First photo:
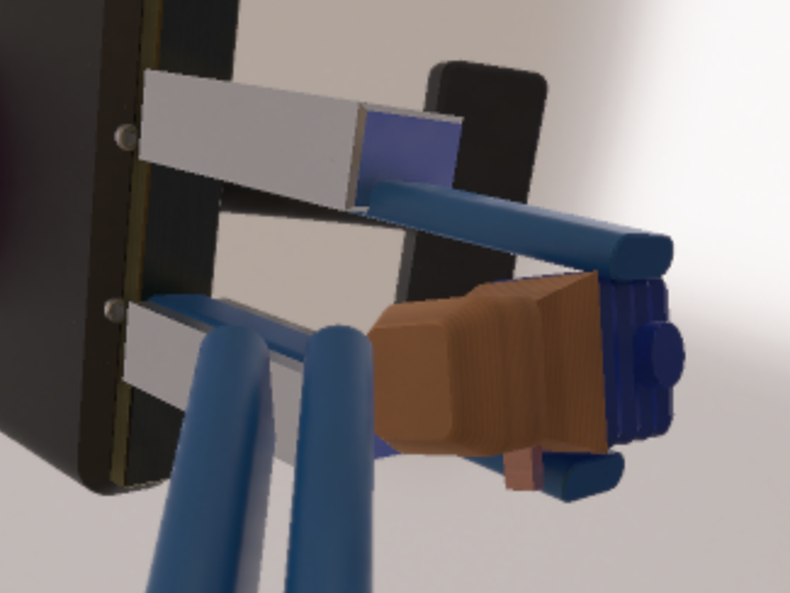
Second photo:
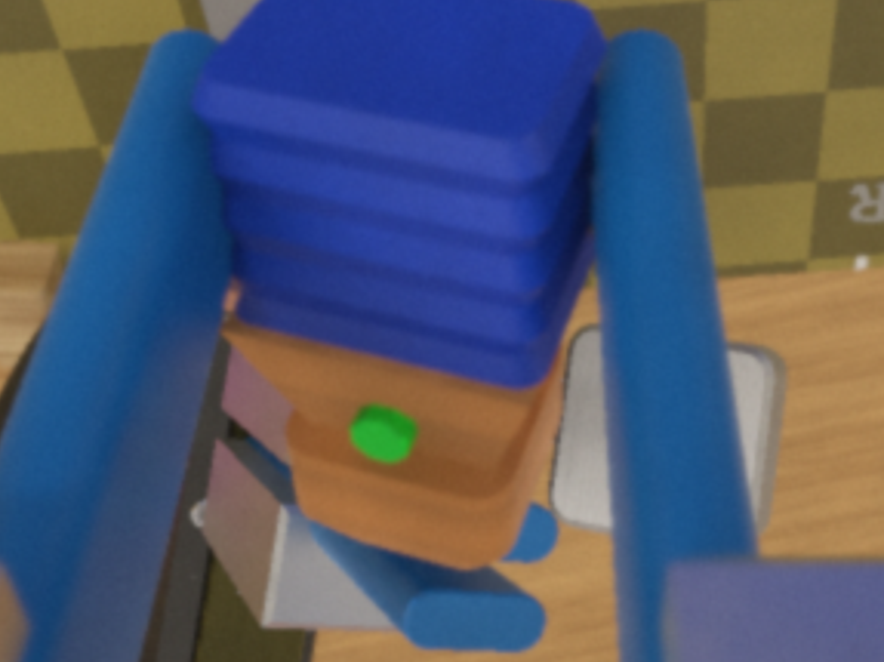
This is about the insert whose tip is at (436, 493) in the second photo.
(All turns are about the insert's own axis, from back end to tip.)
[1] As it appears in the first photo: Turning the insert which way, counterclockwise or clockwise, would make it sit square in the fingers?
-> clockwise
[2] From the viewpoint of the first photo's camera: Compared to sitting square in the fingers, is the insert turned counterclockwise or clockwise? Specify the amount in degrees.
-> counterclockwise, 17.5°
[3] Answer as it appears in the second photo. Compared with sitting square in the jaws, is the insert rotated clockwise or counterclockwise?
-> clockwise
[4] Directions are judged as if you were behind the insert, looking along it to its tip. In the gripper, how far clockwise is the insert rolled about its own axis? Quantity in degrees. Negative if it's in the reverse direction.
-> 17.5
